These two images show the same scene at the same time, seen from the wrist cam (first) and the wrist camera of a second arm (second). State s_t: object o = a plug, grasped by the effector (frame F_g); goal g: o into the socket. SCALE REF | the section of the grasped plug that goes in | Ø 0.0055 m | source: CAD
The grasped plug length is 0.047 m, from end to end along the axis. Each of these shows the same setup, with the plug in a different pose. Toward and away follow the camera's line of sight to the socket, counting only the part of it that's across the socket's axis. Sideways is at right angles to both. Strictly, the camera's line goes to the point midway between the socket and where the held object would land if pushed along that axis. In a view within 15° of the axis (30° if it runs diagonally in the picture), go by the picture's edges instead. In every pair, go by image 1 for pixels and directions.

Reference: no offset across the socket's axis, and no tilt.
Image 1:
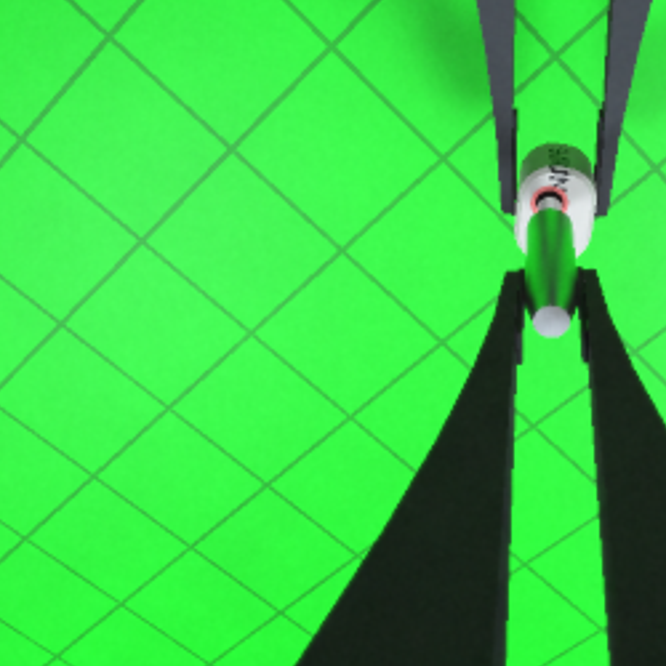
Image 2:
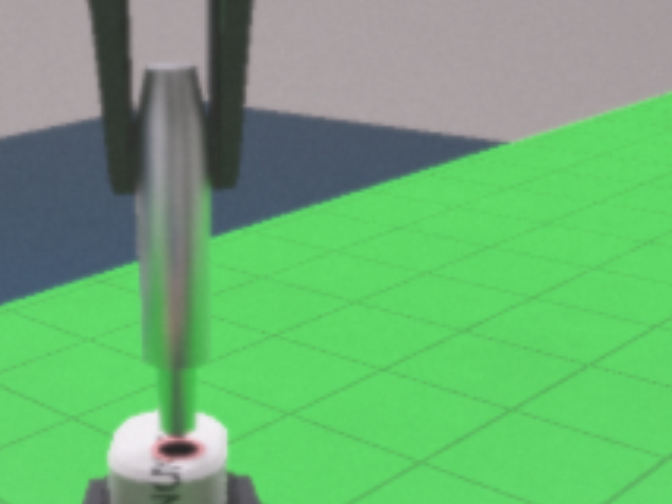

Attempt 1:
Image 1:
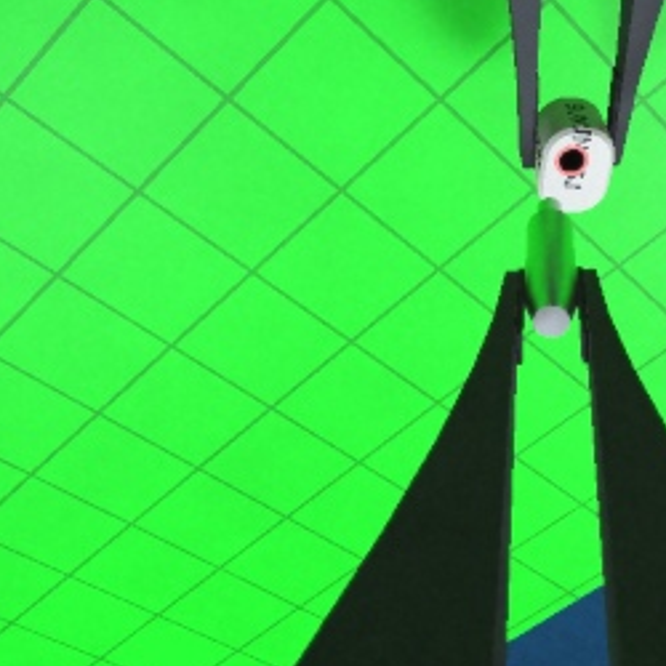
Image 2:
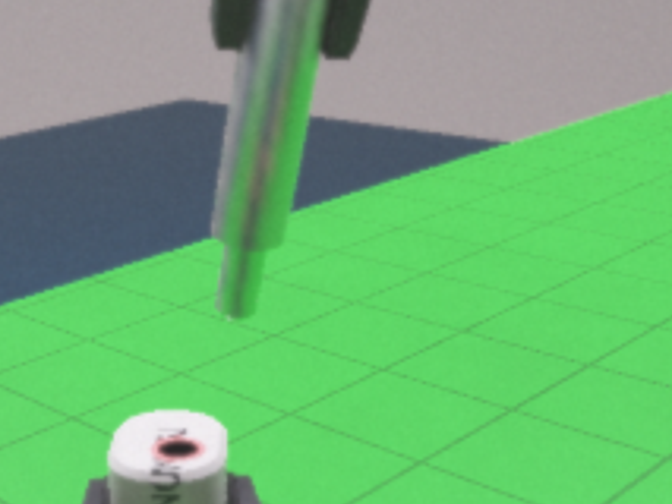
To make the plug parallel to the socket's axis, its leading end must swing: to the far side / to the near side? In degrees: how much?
11° to the near side

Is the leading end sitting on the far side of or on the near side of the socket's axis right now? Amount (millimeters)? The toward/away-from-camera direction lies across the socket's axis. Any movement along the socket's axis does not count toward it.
2.2 mm to the near side
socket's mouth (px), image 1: (571, 160)

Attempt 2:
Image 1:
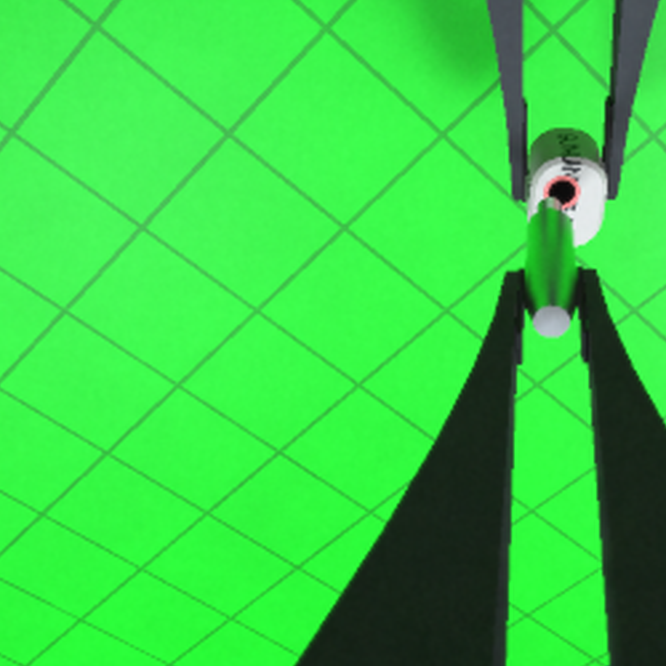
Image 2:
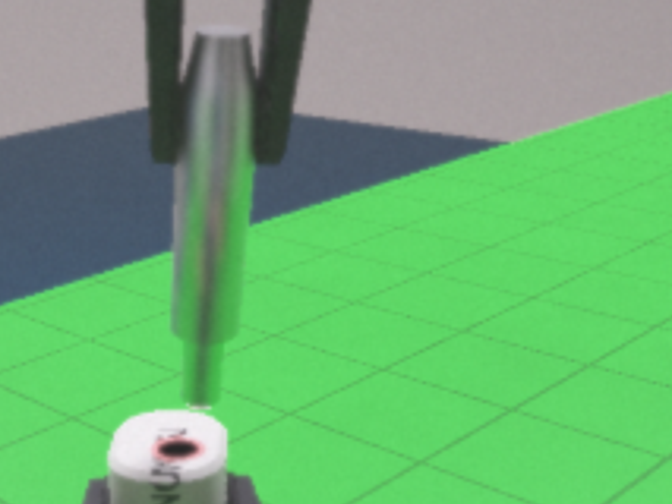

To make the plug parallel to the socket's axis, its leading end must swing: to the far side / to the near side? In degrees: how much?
6° to the near side
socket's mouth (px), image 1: (561, 192)

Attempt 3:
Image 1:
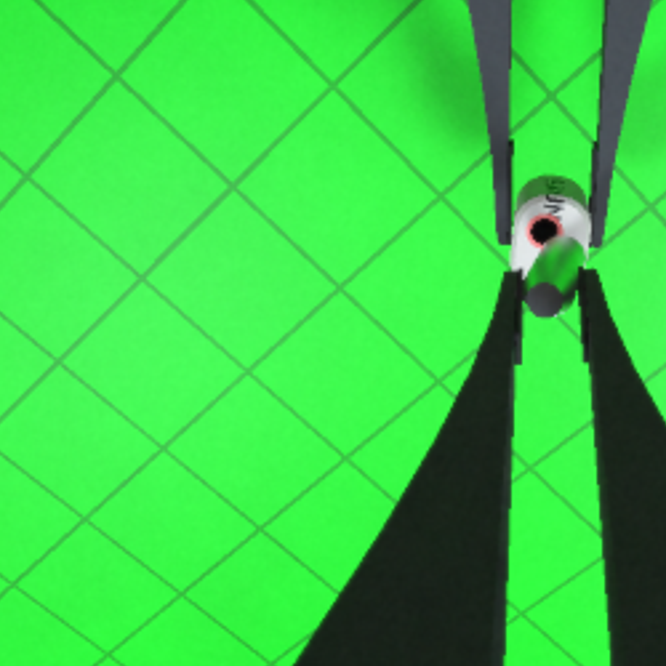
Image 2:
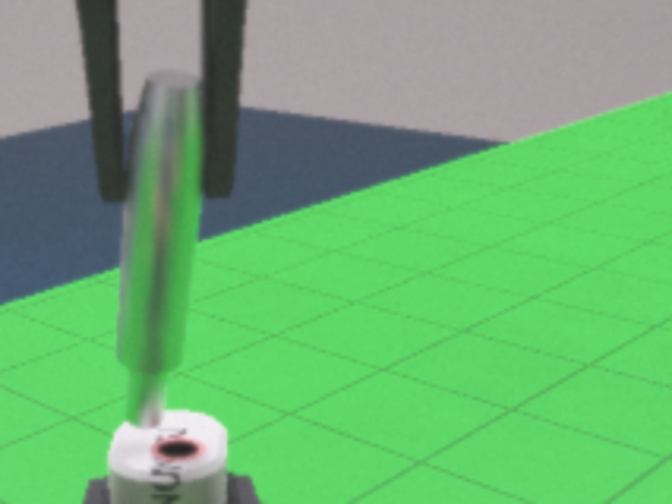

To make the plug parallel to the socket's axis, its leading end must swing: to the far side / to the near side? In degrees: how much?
11° to the near side

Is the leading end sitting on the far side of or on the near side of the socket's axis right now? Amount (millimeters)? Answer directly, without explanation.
2.8 mm to the far side
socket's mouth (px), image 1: (544, 231)

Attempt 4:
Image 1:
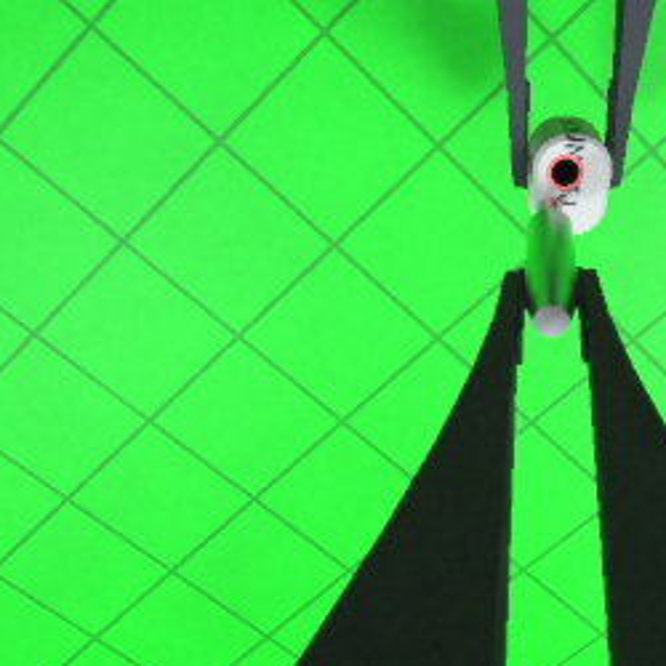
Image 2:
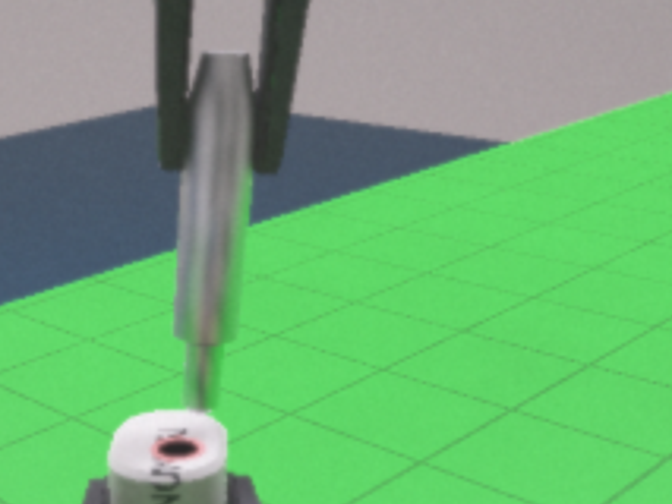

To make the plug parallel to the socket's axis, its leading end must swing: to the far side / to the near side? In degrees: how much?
1° to the far side

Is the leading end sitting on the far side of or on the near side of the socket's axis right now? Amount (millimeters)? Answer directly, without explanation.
5.5 mm to the far side
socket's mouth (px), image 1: (565, 172)

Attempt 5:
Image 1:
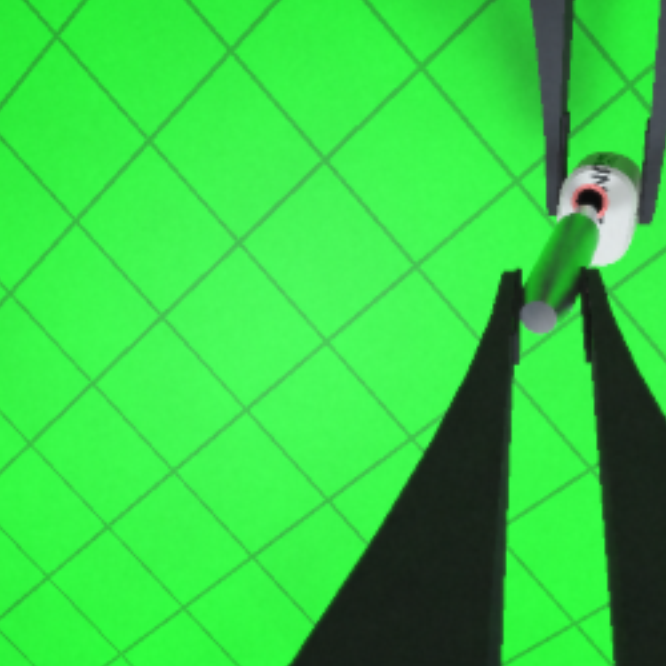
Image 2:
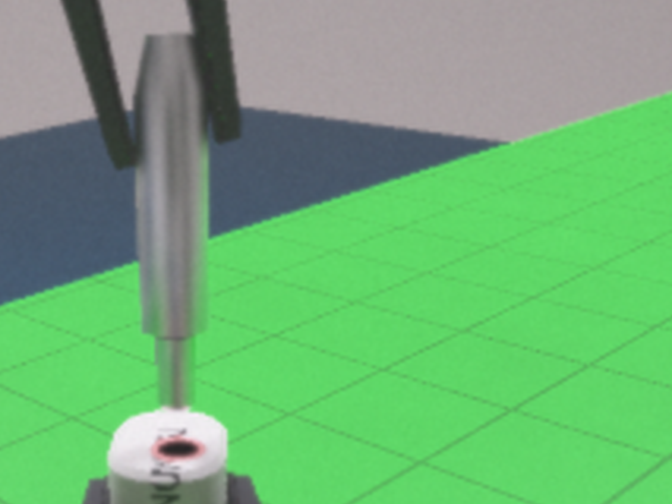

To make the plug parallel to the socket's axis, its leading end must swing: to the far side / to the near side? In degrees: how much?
5° to the far side

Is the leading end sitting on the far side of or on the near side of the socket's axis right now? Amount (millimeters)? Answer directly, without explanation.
1.3 mm to the far side
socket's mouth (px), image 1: (589, 202)
